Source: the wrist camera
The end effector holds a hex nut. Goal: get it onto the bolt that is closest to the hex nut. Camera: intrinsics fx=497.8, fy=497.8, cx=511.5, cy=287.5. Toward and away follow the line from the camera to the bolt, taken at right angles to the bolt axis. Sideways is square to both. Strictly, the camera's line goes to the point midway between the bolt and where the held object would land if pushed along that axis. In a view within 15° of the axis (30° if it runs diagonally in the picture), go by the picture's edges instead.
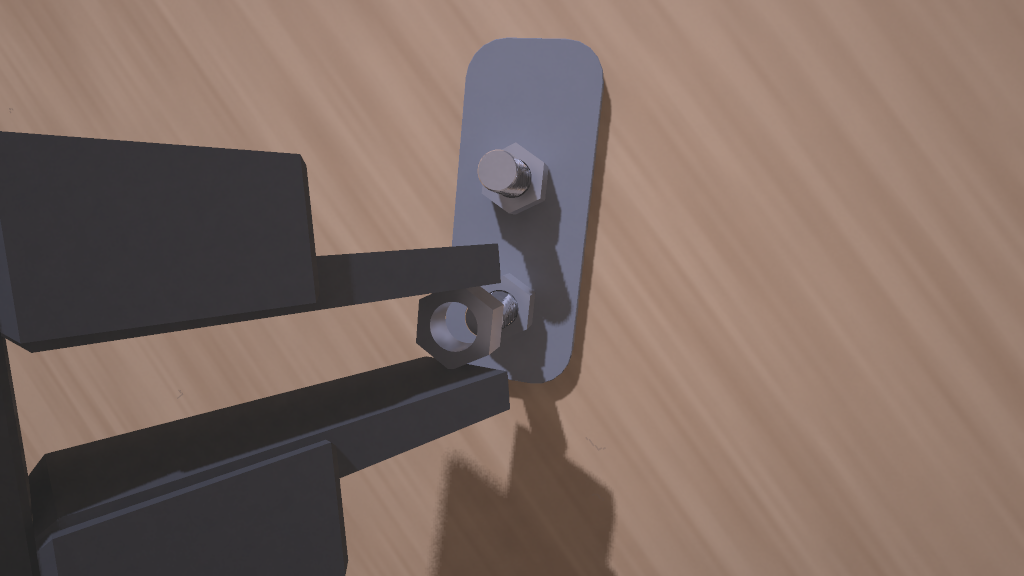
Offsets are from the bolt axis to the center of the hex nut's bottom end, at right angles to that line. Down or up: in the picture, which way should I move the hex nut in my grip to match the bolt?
down
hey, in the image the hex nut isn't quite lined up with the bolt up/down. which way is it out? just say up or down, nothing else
up
